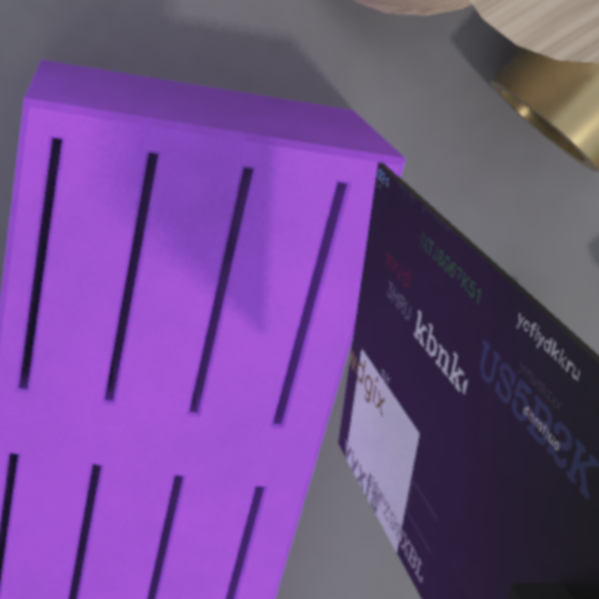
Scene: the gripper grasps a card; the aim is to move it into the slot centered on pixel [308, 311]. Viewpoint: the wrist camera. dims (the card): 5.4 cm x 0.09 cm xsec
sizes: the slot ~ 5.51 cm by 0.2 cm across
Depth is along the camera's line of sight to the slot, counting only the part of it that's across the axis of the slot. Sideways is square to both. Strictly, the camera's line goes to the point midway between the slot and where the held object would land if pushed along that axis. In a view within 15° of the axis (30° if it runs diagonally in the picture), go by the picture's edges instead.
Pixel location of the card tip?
[358, 313]
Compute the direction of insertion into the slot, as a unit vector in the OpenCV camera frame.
[0.00, -0.40, 0.92]
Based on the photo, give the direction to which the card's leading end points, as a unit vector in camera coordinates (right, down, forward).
[-0.11, -0.45, 0.89]
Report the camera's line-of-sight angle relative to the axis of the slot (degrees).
28.0
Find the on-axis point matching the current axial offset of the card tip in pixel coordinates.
[339, 379]
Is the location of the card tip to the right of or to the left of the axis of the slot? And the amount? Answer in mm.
7.9 mm right
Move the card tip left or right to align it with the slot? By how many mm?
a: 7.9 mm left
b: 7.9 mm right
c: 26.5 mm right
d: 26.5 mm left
a
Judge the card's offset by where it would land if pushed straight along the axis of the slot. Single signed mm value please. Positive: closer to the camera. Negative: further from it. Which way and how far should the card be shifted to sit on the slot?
-10.3
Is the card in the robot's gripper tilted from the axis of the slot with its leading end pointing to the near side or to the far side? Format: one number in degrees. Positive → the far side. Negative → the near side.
-5.9
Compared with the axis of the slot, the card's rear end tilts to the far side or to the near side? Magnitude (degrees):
5.9° to the far side
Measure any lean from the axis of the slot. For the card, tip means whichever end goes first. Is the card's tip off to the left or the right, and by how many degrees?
The left, 3.7°
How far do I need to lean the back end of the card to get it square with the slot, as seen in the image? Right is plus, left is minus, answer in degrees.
-3.7°
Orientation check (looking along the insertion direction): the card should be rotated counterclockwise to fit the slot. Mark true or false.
False
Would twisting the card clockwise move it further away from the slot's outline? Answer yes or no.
No
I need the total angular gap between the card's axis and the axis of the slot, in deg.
7.0
